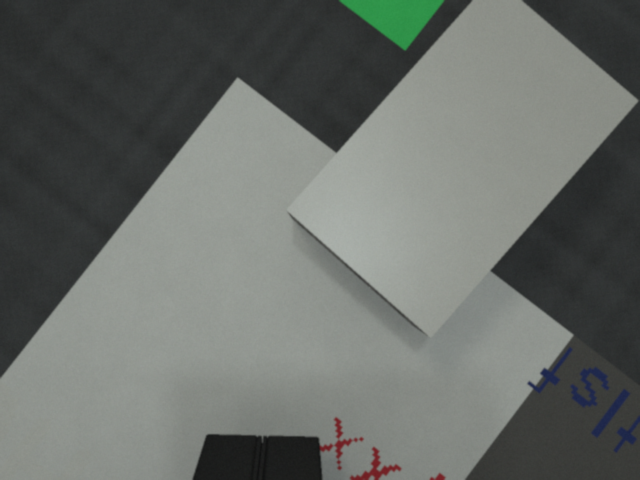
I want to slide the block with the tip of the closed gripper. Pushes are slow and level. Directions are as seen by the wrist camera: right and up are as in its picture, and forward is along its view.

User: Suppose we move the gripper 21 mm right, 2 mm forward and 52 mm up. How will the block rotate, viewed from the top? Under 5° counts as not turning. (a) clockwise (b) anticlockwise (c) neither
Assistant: a
